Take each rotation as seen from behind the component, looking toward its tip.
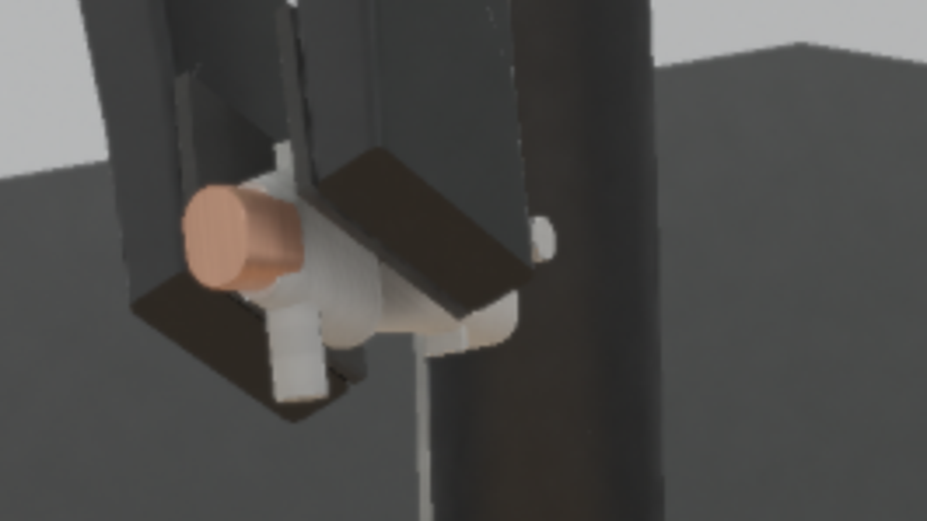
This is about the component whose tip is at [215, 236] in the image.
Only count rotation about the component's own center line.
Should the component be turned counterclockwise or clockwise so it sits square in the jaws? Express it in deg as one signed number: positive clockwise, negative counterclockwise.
20
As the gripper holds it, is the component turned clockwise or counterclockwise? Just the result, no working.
Counterclockwise
